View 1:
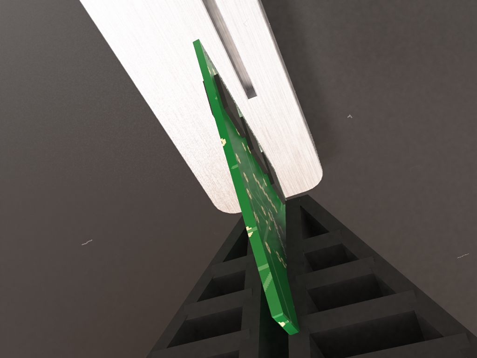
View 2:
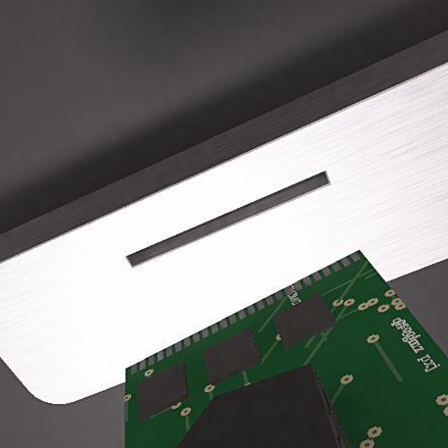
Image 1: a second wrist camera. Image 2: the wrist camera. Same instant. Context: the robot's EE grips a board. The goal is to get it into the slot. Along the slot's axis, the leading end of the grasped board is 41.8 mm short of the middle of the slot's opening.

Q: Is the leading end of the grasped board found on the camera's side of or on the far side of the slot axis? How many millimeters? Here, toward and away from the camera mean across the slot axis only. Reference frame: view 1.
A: far side, 1.0 mm
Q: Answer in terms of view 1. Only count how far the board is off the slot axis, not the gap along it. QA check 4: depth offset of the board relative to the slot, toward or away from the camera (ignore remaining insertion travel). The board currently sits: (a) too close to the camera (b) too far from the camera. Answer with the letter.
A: b
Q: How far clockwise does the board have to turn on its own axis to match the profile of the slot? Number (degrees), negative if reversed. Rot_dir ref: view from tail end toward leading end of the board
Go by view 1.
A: +2
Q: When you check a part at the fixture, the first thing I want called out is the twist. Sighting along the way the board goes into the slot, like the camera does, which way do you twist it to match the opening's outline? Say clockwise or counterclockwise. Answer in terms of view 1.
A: clockwise
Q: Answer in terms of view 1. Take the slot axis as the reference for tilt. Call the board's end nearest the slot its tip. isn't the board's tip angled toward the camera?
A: yes
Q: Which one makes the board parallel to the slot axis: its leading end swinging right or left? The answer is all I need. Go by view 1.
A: right
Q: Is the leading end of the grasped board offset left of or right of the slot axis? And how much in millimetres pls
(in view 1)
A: right, 1.8 mm
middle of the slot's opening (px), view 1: (223, 35)
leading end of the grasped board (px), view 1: (239, 115)
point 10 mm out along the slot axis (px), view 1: (225, 50)
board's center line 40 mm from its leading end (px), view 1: (283, 241)
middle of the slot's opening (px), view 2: (225, 221)
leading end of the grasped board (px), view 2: (240, 312)
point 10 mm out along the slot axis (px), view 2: (227, 241)
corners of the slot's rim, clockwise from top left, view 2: (126, 256), (325, 171), (329, 183), (132, 267)
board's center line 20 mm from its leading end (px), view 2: (258, 365)
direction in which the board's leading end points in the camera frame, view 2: [-0.11, -0.48, 0.87]
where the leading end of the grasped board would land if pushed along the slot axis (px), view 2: (228, 214)
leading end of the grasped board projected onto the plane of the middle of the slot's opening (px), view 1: (229, 37)
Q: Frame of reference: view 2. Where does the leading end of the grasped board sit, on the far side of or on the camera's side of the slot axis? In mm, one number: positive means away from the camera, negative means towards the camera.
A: -1.8
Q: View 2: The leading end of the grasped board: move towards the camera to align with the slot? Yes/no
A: no
